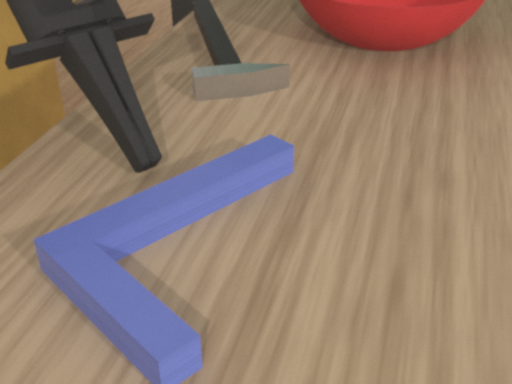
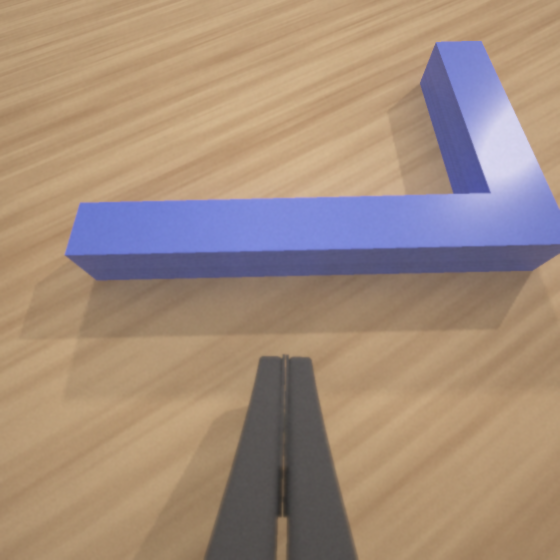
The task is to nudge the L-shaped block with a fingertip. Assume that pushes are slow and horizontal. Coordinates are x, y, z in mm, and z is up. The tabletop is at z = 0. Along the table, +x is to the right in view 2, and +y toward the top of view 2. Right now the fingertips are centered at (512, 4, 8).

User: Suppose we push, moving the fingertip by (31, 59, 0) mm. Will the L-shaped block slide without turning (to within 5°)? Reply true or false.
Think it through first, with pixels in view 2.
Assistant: The push goes from (285, 374) to (364, 218).
In view 2, it goes mostly up.
The center of mass is at (376, 194). Projected to the push's height, it's at (374, 198).
The push's line passes through the center of mass.
Pushing up, through the center of mass, slides it with almost no turn.
Answer: true
